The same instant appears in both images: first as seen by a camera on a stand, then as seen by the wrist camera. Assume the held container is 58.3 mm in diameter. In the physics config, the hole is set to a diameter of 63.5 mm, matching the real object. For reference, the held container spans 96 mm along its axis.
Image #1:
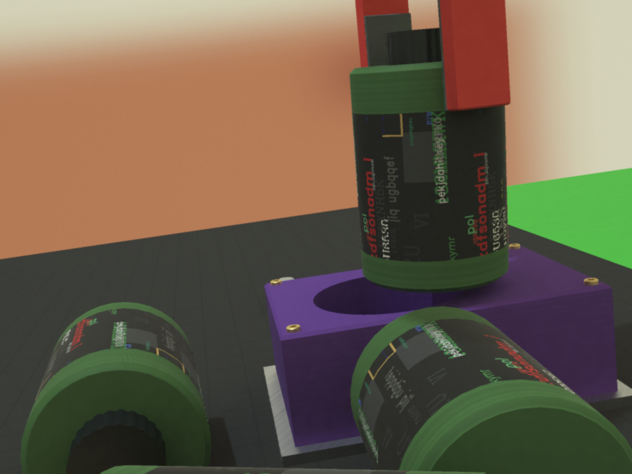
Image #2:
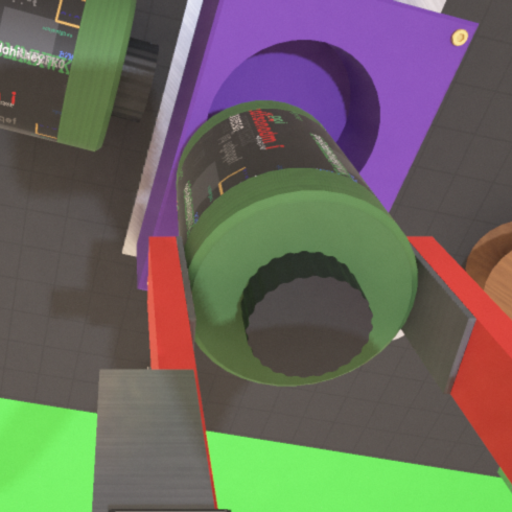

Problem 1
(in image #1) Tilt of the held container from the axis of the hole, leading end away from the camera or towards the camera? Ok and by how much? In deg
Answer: 2 deg away

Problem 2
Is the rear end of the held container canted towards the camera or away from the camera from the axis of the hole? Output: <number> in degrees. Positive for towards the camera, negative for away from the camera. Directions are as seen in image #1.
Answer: 2

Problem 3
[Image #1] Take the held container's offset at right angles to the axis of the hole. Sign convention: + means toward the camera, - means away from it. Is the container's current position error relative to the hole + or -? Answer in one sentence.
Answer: The error is +.

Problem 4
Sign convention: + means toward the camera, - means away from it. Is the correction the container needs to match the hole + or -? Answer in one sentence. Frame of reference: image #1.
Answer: The correction is -.

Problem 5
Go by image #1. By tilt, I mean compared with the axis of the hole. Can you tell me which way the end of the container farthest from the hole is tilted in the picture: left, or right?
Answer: Right
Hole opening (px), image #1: (388, 291)
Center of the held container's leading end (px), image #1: (434, 272)
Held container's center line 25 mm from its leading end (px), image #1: (432, 212)
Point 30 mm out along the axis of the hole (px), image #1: (380, 221)
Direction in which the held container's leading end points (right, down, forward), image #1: [0.08, 0.97, 0.22]
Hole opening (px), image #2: (291, 131)
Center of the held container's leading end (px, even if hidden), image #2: (255, 178)
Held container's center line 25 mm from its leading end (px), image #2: (265, 206)
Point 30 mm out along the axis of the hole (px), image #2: (313, 157)
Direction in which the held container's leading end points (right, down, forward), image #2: [0.05, -0.51, 0.86]
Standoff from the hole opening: 7.3 mm
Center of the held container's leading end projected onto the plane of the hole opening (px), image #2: (252, 172)
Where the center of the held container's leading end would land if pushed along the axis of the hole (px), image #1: (436, 290)
